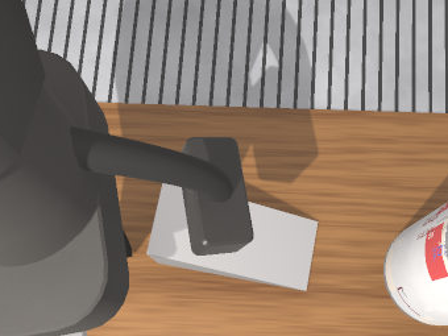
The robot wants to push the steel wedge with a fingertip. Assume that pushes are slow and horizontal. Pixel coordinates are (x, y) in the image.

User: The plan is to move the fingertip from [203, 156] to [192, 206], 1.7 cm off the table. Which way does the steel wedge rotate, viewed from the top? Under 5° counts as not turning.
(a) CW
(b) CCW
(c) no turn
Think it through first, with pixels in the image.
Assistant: In the image, it goes mostly down.
The center of mass is at [216, 234].
The push's line passes left of the center of mass.
Pushing down, left of the center of mass, turns it counterclockwise.
Answer: b
